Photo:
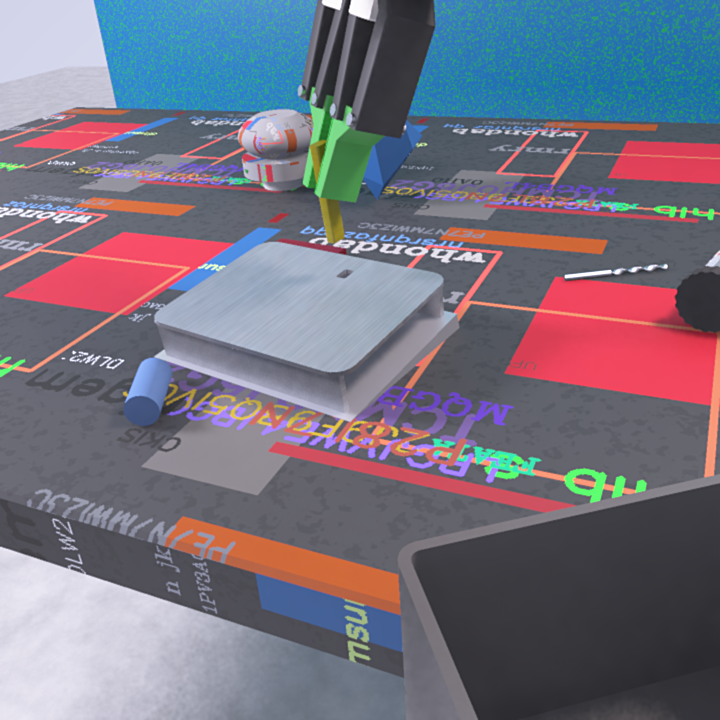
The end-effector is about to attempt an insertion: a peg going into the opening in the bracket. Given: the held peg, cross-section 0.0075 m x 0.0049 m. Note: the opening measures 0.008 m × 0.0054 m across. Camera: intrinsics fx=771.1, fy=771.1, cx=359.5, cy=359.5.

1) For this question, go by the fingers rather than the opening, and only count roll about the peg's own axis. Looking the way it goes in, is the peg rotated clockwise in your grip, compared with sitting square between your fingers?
No
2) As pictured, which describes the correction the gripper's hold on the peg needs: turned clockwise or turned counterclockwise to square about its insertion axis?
It needs to be turned clockwise.
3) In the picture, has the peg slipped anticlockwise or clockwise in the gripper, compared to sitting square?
anticlockwise
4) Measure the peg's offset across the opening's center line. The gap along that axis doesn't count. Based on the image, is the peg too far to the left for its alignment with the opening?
Yes
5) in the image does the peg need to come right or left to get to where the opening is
right
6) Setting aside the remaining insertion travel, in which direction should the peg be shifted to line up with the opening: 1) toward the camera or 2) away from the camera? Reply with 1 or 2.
2
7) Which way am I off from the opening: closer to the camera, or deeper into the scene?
Closer to the camera.
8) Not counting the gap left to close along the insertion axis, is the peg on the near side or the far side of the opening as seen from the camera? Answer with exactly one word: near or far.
near
